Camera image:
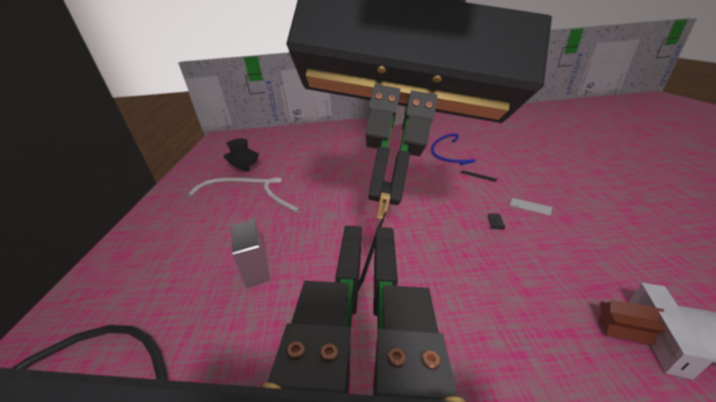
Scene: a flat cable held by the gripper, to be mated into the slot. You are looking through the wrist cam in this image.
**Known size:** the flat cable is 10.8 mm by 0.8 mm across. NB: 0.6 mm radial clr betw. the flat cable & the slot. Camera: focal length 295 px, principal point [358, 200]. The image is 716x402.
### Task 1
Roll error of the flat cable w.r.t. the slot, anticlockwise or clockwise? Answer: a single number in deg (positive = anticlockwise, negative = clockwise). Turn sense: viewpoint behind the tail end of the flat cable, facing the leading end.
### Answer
-13.0

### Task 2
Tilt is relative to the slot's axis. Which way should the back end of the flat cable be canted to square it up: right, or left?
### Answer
It should be canted right.

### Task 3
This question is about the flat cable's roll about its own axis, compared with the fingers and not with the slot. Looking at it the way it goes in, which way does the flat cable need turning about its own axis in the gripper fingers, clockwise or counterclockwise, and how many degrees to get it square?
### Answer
20.0° counterclockwise

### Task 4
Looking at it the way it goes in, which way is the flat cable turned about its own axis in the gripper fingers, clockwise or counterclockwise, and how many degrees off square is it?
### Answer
20.0° clockwise

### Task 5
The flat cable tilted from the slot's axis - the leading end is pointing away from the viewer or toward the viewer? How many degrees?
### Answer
1.1 degrees away

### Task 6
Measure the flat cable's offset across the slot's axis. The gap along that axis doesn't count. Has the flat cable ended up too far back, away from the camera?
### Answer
No
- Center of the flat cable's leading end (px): [381, 220]
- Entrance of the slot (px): [382, 208]
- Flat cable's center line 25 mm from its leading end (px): [372, 247]
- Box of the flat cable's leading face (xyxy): [377, 211, 386, 228]
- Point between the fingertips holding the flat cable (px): [368, 243]
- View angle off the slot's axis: 28.9 degrees
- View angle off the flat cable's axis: 30.4 degrees
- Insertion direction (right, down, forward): [0.14, -0.46, 0.88]
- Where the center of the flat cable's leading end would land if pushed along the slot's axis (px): [384, 199]
